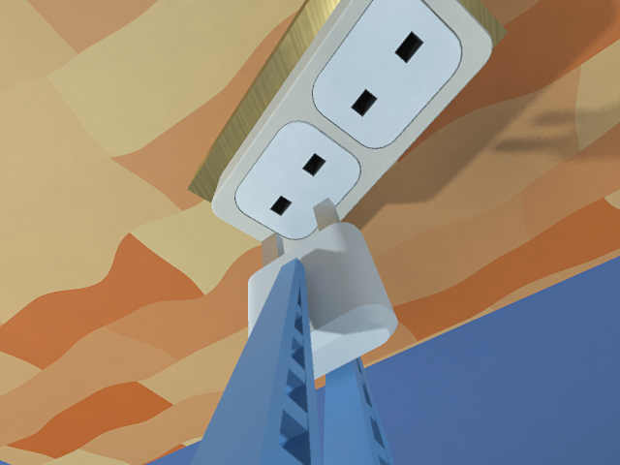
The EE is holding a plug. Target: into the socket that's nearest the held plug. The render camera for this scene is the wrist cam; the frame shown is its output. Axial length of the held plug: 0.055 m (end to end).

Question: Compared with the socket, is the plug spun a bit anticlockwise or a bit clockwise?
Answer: clockwise
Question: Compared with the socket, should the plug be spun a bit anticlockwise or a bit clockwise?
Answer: anticlockwise
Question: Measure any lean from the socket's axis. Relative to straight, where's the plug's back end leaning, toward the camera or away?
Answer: It's leaning away from the camera.
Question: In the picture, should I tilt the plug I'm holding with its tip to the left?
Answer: No
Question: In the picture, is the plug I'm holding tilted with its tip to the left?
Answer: Yes
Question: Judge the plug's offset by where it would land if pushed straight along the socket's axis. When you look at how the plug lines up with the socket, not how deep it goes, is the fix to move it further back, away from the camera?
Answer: No
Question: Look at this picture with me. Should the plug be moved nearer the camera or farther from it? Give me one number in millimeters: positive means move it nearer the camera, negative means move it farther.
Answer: +2.1 mm
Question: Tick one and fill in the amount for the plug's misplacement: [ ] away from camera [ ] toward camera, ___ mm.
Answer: Away from camera, 2.1 mm
